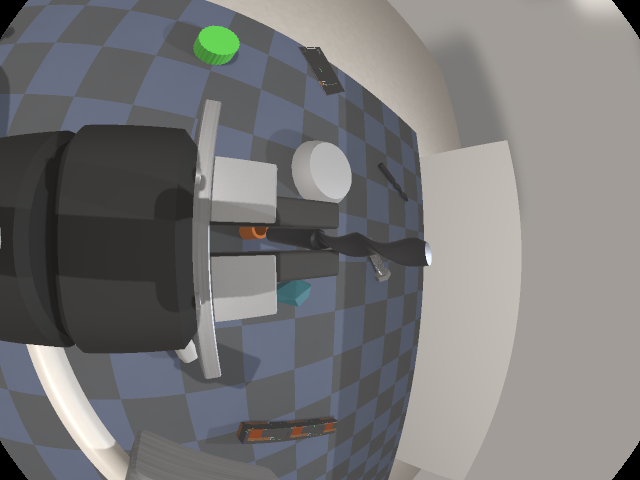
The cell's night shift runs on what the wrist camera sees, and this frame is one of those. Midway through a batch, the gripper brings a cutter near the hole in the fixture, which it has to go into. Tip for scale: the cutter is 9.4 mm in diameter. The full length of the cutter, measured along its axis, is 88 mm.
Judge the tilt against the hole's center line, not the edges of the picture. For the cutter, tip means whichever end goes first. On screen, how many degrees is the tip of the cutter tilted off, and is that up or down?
7°, up

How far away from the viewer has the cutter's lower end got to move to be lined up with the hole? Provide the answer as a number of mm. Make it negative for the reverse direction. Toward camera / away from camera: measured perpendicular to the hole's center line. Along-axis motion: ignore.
+14.8

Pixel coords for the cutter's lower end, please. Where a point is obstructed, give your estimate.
(272, 233)

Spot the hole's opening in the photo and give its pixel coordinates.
(260, 228)

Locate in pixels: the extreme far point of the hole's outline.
(266, 228)

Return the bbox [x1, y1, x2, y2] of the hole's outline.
[254, 222, 266, 235]

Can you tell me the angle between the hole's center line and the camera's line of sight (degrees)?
28 degrees

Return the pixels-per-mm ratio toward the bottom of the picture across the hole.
1.4

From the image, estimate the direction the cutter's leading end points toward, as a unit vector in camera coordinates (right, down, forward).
[-0.68, -0.09, 0.73]

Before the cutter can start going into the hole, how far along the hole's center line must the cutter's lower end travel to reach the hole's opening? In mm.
40.4 mm

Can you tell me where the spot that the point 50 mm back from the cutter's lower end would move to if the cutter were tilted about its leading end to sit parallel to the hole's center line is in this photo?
(337, 226)

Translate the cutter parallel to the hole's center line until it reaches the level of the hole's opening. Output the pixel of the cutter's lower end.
(243, 237)
